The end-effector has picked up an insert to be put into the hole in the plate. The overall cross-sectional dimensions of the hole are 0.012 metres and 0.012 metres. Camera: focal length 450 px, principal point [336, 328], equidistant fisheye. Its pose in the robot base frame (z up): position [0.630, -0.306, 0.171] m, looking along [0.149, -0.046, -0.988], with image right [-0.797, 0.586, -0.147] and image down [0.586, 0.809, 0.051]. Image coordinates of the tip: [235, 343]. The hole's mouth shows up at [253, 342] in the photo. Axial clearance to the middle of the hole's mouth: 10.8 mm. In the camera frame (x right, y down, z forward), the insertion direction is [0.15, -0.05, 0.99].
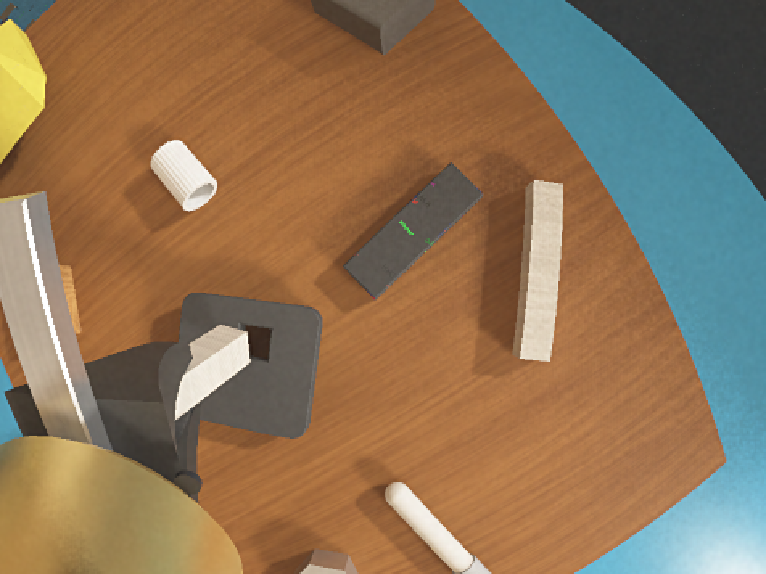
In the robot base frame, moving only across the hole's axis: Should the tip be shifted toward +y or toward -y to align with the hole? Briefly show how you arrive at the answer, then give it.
Move toward the bottom of the picture ≈ 1.3 mm, along [0.39, 0.92, 0.00]
Move further from the camera ≈ -2.7 mm, along [0.92, -0.39, 0.00]
y: 1.3 × 0.92 + -2.7 × -0.39 = 2.2 mm
So: +y
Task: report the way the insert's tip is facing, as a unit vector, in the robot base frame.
[-0.48, -0.09, -0.87]
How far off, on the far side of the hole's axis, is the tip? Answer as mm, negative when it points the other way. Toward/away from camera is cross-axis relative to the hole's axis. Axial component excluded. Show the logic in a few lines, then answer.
Tip at [235, 343], hole at [253, 342]
Gap along the axis ≈ 10.8 mm
Pushed straight in, it lands at [245, 340]
Its miss has a component of 7.0 px further from the camera
Scale that way ≈ 2.55 px/mm
Offset = 7.0 / 2.55 = 2.7 mm
So: +2.7
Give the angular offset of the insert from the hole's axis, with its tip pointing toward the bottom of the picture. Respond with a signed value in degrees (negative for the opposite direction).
-16
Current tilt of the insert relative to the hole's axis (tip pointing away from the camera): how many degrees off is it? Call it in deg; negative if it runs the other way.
-25
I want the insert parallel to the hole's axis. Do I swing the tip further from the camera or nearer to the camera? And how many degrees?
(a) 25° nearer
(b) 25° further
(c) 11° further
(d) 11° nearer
b
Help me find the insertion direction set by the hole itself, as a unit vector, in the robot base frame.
[0.00, 0.00, -1.00]
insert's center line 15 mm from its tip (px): [206, 363]
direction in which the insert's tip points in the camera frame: [0.46, -0.40, 0.79]
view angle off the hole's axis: 20°
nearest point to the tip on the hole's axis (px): [243, 345]
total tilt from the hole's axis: 29°
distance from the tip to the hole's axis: 3.0 mm
